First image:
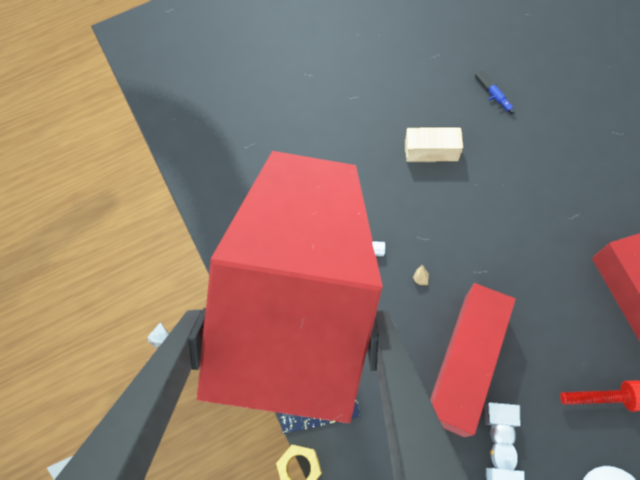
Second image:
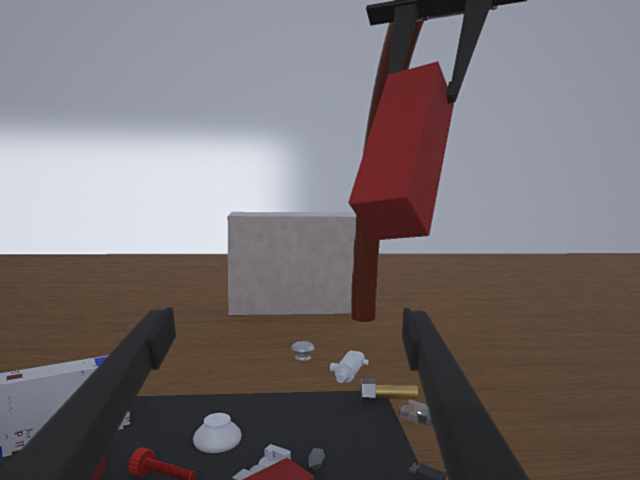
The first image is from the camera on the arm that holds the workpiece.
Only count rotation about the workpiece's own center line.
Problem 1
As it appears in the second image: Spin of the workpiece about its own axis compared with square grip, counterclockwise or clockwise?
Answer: Counterclockwise
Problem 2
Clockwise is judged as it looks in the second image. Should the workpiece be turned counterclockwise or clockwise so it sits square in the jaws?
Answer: Clockwise
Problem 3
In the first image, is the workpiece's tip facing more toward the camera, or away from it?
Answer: Away
